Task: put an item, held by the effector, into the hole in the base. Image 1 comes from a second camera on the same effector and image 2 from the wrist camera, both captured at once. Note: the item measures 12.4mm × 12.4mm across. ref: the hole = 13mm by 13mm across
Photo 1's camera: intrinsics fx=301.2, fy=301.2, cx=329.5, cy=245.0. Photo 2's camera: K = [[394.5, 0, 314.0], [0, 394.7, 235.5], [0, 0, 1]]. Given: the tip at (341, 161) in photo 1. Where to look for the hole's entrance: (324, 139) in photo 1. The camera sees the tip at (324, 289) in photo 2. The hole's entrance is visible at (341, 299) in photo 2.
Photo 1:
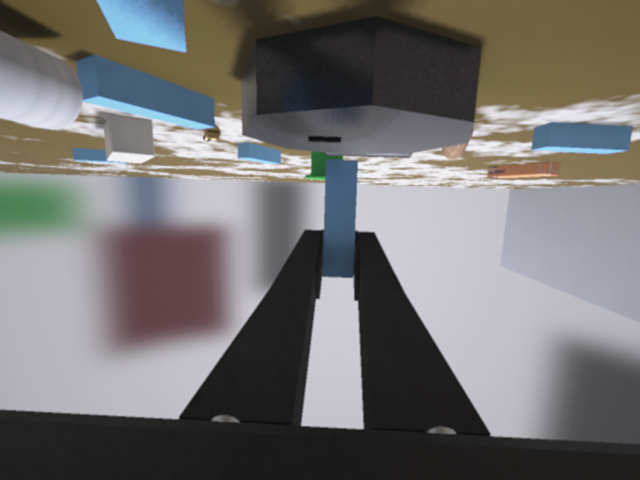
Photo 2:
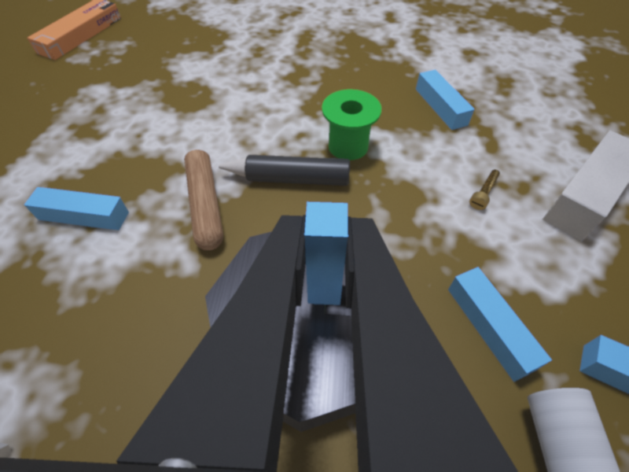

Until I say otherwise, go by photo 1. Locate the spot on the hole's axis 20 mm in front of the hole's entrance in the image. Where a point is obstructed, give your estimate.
(322, 190)

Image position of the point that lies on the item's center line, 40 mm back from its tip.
(338, 259)

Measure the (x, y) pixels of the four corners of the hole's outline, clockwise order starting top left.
(306, 135), (341, 137), (339, 143), (308, 141)

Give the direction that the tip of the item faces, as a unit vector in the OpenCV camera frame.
[0.03, -0.99, -0.15]

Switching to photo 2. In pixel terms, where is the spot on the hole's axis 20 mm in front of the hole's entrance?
(344, 275)

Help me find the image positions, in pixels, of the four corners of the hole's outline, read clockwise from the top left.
(327, 284), (358, 287), (357, 315), (324, 313)

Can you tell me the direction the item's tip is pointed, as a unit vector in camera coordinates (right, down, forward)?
[0.00, 0.57, 0.82]

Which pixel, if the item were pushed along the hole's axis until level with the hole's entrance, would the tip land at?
(323, 299)

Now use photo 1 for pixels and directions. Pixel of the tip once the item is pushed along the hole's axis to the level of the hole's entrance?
(342, 140)

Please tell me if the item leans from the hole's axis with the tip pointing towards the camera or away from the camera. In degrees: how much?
Away, 0.6 deg

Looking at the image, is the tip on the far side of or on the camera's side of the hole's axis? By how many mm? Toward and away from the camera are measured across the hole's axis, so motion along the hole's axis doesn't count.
0 mm

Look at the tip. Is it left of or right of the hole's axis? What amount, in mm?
Right, 7 mm

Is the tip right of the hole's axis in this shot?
Yes

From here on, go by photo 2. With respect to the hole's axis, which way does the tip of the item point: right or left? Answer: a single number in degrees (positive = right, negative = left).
0.0
